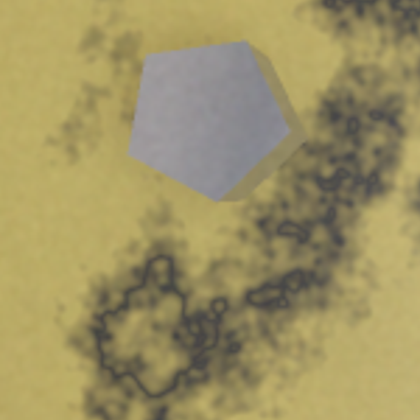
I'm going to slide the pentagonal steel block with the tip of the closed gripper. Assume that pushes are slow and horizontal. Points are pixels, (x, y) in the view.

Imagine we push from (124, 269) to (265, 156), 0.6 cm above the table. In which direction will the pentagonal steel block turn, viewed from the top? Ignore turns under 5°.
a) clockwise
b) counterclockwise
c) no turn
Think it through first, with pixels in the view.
In the view, it goes mostly right.
The center of mass is at (220, 121). Projected to the push's height, it's at (230, 124).
The push's line passes below the center of mass.
Pushing right, below the center of mass, turns it counterclockwise.
Answer: b
